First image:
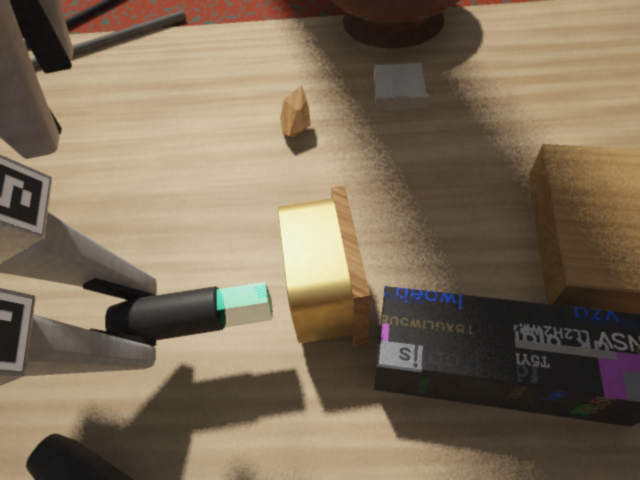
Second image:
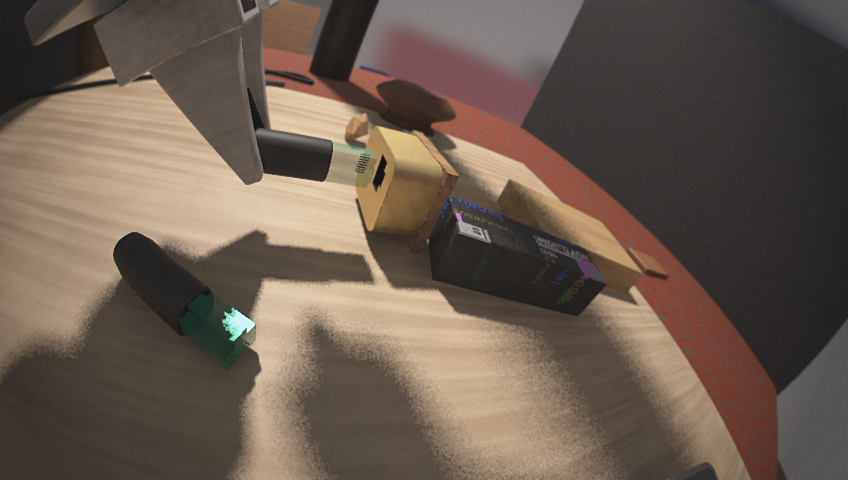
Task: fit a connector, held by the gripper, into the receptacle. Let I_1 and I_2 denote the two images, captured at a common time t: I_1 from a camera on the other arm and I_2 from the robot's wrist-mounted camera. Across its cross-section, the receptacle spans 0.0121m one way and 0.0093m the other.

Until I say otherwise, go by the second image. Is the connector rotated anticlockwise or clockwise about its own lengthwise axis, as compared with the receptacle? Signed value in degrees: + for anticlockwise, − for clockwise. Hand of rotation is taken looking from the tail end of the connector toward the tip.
-2
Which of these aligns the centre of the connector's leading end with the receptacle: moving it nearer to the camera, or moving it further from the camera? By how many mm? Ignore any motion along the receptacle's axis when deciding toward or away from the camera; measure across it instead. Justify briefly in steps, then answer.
The second image: tip at (370,169), receptacle at (379,173)
The first image: tip at (269,300), receptacle at (288,286)
Let g be the gap along the axis, d the offset away from the second image's camera, and s the offset downward in the second image
s ≈ -0.8 mm
In the second image it looks 3.4 mm out along the axis: 0.95 g + 0.32 d = 3.4
In the first image it looks 3.2 mm across the axis (down is positive): -0.58 d + 0.81 s = 3.2
Solving: g = 5.8 mm, d = -6.6 mm
=> further, 6.6 mm
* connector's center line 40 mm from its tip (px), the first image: (138,320)
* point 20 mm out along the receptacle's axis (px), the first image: (226,296)
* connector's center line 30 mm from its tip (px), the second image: (283,153)
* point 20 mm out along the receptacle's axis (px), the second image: (326,163)
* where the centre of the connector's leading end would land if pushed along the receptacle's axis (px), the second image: (385,172)
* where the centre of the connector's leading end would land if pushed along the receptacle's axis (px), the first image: (289,297)
